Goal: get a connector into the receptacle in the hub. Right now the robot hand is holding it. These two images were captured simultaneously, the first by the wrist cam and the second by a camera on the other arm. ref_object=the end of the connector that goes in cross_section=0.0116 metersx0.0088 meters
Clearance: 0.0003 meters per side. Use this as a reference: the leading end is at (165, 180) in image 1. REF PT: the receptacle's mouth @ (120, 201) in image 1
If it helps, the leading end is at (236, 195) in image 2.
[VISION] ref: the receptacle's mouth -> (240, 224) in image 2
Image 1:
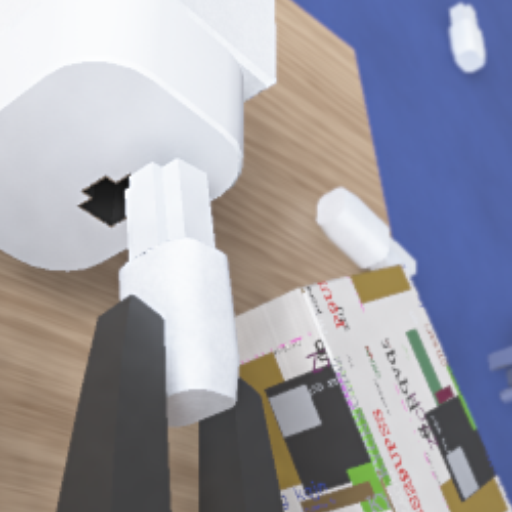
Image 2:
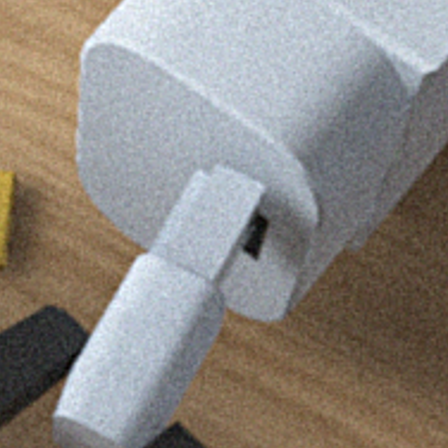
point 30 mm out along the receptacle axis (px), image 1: (102, 359)
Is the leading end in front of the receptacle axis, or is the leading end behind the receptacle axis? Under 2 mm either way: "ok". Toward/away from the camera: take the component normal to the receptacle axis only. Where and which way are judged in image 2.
in front
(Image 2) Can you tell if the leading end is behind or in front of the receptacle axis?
in front
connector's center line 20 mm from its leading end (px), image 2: (161, 325)
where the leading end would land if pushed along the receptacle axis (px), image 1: (166, 170)
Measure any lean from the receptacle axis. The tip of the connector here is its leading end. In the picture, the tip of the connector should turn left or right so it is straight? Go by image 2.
right
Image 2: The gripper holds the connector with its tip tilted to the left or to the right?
The tip is tilted to the left.
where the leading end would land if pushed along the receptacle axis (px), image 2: (246, 182)
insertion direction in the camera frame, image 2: [0.63, -0.73, 0.26]
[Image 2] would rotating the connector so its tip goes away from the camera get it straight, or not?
no
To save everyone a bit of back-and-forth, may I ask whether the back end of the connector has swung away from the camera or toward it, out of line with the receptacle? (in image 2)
Toward
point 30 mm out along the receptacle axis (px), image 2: (98, 392)
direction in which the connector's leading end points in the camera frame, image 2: [0.49, -0.82, 0.31]
